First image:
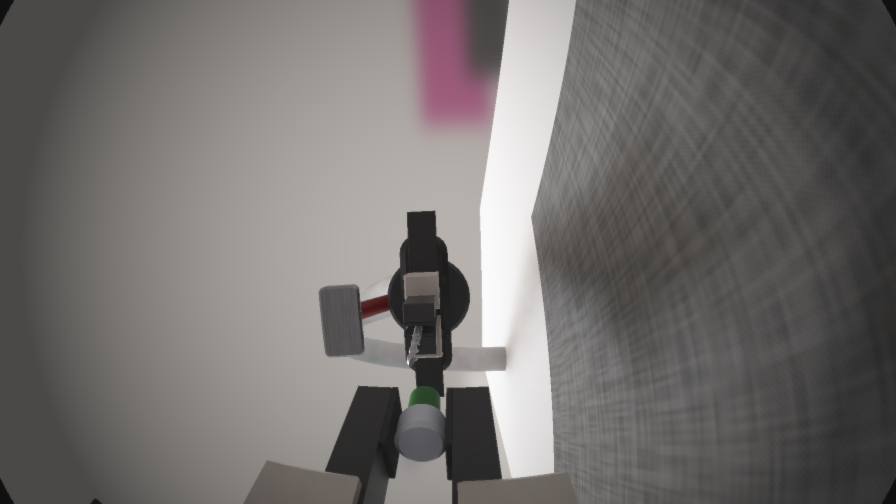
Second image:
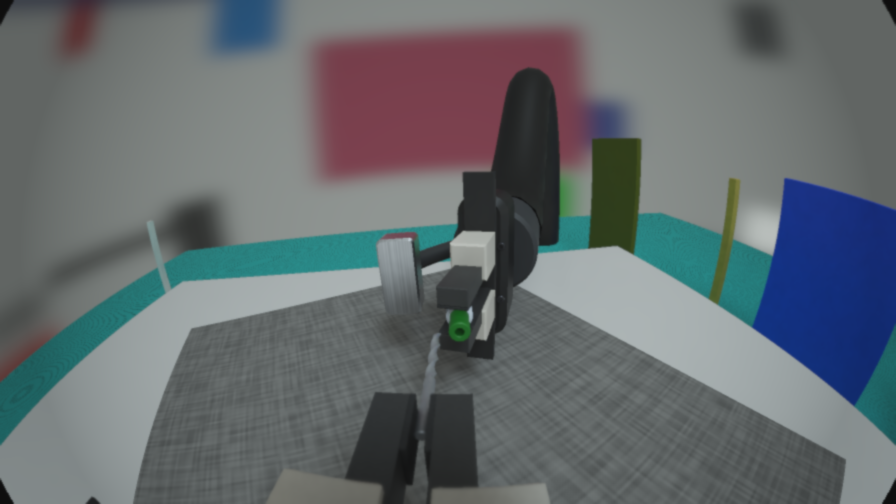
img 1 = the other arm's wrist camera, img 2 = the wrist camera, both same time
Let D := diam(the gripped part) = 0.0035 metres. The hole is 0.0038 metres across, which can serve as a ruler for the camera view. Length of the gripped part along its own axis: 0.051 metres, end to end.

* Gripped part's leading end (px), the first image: [411, 362]
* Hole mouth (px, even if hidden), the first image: [425, 398]
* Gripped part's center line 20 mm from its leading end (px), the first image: [415, 344]
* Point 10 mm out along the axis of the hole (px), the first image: [426, 385]
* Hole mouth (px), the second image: [459, 332]
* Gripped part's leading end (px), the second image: [436, 335]
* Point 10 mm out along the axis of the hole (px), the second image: [459, 345]
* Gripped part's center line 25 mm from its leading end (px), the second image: [430, 373]
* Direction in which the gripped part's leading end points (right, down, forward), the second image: [0.04, -0.22, 0.97]
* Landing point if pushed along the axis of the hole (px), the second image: [438, 323]
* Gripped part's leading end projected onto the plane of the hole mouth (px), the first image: [408, 372]
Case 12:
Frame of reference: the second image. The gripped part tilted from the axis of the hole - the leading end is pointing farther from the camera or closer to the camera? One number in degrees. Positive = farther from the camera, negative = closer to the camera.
1
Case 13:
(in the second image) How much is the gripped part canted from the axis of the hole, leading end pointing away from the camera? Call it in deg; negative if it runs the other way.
1
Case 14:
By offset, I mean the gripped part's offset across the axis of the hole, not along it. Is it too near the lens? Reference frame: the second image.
Yes
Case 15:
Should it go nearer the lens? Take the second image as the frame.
No
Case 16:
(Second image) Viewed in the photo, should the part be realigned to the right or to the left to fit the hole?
Right
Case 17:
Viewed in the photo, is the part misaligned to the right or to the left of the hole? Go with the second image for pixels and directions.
Left
